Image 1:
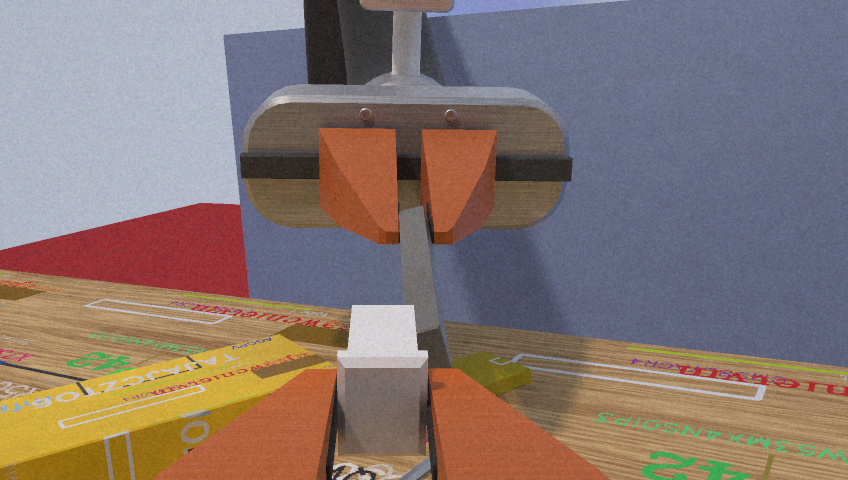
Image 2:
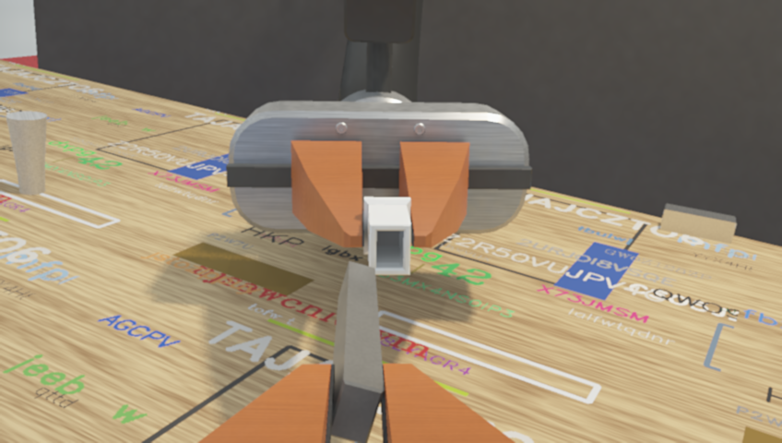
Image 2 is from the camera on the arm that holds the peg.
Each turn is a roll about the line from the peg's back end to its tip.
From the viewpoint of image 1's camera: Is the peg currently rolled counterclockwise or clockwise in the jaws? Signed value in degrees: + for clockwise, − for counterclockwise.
-16
